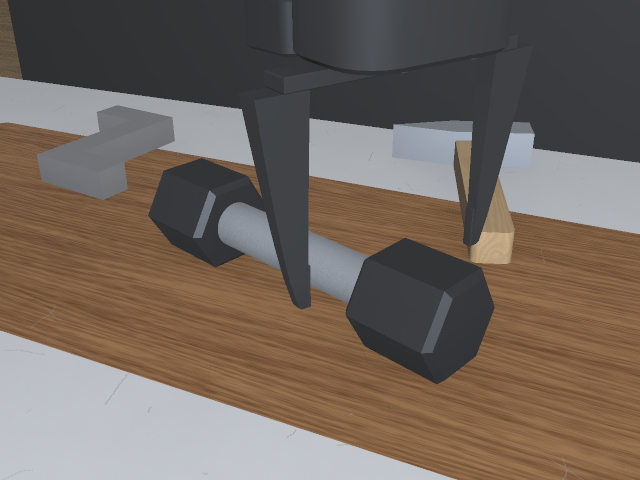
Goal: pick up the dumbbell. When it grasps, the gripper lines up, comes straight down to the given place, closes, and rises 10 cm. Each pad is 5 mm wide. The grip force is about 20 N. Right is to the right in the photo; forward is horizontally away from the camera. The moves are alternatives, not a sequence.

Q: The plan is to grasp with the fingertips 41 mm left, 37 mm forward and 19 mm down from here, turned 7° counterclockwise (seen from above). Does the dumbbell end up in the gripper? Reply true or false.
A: true

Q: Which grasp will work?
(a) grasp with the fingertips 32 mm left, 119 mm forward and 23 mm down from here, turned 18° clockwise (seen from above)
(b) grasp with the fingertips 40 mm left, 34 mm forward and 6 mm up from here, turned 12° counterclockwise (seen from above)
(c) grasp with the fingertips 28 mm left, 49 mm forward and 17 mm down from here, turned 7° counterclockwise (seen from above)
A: (c)

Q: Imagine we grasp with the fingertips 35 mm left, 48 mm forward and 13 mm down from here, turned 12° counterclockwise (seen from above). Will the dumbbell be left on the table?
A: No

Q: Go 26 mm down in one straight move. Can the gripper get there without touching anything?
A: Yes.
